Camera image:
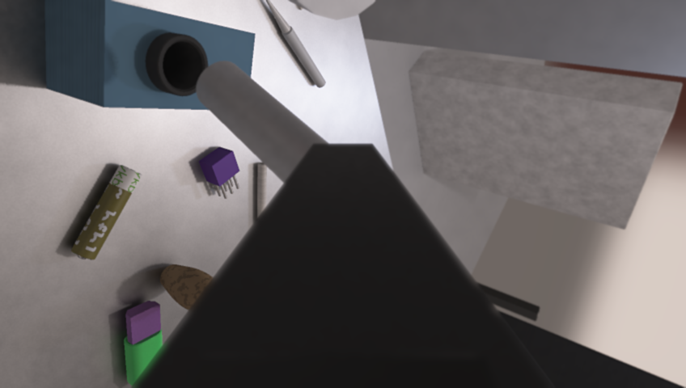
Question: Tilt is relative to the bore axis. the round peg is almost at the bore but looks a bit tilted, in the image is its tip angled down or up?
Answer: its tip is angled up.
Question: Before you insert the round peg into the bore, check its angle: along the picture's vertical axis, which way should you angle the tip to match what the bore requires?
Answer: Down
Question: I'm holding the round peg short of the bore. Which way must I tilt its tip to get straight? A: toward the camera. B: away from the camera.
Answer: A
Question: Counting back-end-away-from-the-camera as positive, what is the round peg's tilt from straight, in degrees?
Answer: -3.6 degrees
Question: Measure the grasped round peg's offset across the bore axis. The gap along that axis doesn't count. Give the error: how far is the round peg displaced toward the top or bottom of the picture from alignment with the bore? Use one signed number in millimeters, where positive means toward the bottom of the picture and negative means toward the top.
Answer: +4 mm
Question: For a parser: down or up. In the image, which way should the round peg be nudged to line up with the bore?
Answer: up
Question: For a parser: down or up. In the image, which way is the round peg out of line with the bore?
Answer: down
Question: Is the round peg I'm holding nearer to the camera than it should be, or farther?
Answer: It's nearer than it should be.
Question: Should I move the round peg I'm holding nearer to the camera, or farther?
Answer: I should move it farther.
